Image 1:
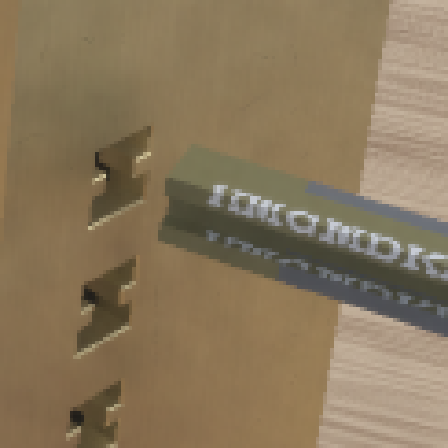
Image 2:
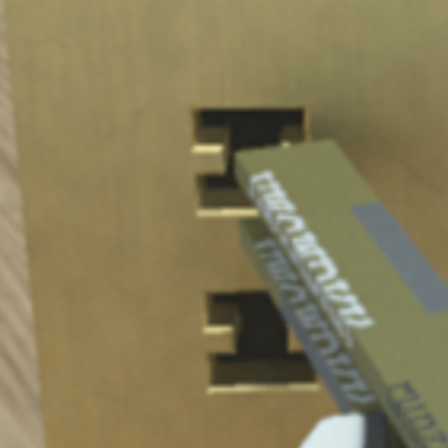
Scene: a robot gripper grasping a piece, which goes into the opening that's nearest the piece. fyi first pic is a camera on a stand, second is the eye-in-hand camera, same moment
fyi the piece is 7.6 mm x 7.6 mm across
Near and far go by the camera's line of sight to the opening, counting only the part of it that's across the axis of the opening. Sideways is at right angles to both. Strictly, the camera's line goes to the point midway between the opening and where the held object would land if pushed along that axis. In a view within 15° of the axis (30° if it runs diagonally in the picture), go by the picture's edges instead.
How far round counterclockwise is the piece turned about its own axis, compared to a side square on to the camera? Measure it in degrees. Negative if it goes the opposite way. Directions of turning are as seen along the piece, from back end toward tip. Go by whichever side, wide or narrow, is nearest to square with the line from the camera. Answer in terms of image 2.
-28.5
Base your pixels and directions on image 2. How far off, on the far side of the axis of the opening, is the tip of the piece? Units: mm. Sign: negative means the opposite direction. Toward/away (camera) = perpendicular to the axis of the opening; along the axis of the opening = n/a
0.0
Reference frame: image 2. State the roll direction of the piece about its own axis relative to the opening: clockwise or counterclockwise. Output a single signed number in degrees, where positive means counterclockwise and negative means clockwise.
0.0
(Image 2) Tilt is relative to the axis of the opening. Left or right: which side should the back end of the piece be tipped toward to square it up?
Left
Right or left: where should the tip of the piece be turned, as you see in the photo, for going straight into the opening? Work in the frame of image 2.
right
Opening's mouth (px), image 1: x=121, y=176
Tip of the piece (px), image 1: x=174, y=192
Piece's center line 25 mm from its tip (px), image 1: x=415, y=269
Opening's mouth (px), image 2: x=251, y=160
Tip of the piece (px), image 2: x=286, y=191
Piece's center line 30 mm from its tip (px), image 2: x=404, y=363
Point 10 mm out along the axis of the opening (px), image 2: x=239, y=208
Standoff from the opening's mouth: 4.7 mm
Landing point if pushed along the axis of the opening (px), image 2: x=290, y=169
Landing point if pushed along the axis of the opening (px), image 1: x=139, y=173
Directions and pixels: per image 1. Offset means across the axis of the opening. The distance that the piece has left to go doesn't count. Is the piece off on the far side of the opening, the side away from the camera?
Yes
